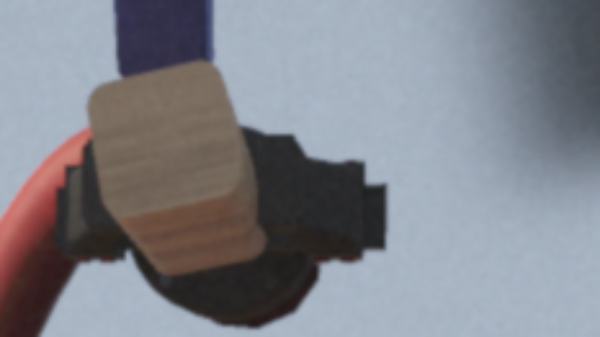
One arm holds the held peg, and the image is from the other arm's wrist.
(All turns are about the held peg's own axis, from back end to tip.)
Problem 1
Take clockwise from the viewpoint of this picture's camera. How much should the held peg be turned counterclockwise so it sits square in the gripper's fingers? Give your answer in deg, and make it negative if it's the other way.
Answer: -11.7
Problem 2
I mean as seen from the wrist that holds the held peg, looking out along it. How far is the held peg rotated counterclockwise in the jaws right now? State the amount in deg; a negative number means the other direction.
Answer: -11.7
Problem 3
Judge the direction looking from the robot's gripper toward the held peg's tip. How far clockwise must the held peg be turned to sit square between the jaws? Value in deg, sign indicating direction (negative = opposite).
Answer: -11.7
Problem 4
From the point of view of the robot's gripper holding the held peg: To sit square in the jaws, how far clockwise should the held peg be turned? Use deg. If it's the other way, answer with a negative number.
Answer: -11.7
